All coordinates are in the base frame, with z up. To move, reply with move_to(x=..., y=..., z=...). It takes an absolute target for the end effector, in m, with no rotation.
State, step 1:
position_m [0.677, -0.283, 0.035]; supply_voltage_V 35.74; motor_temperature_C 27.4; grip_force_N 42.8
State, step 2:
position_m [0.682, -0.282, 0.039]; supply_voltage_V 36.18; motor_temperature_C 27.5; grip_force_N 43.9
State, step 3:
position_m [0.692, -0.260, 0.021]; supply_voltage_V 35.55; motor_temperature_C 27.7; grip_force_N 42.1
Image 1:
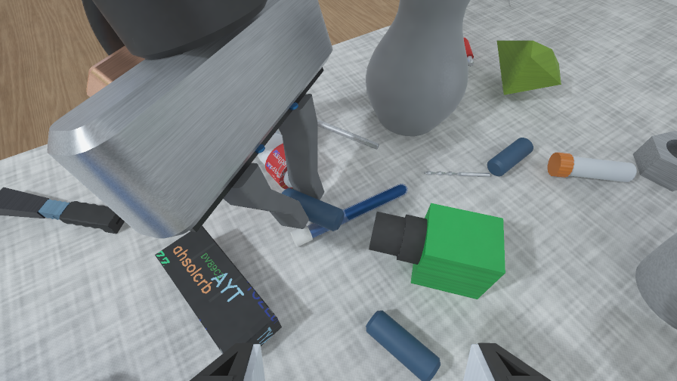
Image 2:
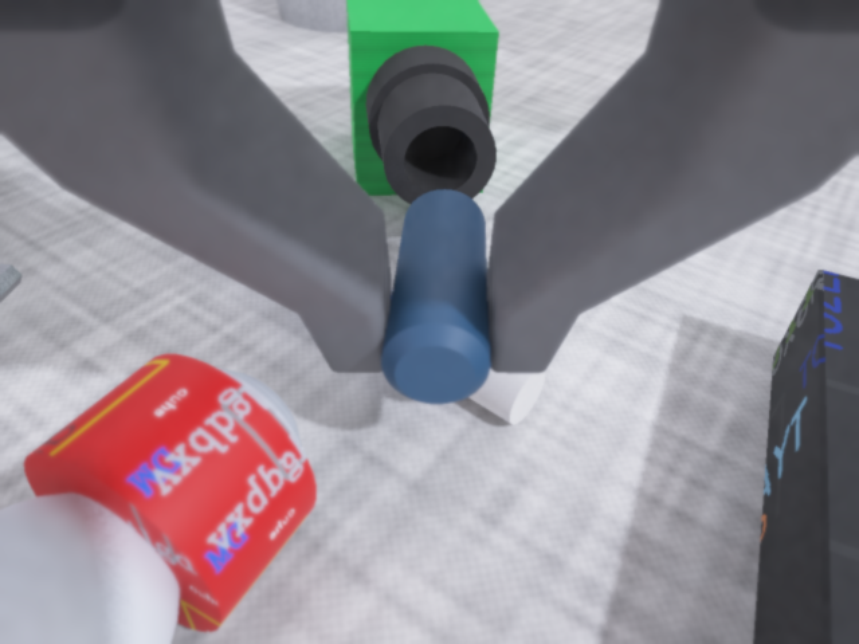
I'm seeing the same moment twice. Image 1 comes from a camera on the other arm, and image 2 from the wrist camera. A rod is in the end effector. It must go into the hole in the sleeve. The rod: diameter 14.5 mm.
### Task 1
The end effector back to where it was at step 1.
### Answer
move_to(x=0.677, y=-0.283, z=0.035)
